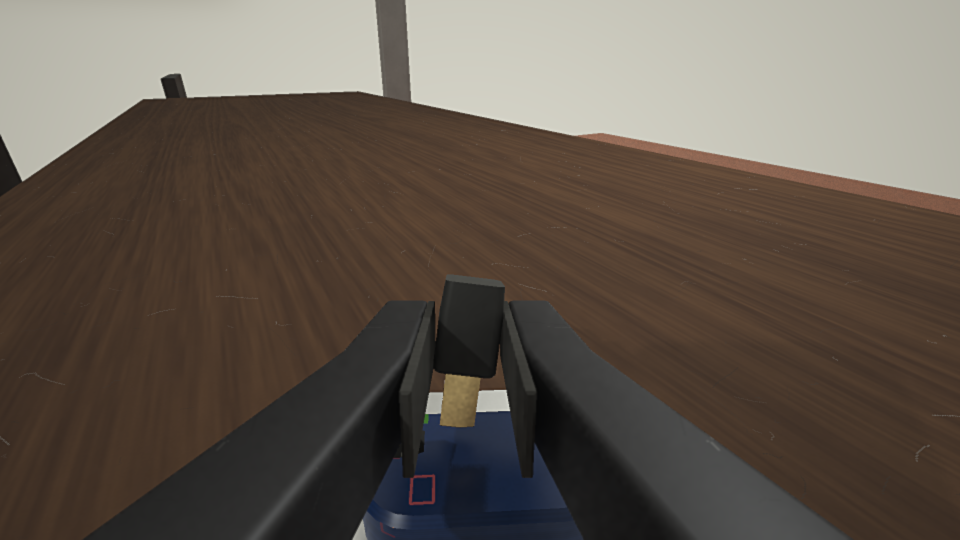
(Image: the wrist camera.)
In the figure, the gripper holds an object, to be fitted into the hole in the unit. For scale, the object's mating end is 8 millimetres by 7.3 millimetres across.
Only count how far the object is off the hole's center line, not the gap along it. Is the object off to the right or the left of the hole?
It's off to the right.
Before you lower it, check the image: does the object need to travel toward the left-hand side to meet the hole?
Yes
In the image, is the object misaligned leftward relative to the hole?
No
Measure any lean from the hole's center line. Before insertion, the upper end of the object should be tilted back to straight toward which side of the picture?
Left
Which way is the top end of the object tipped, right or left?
It's tipped right.
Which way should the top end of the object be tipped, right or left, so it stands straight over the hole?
It should be tipped left.
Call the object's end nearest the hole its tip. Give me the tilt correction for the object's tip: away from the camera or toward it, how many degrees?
Away from the camera, 19°
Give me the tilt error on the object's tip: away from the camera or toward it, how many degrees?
Toward the camera, 19°
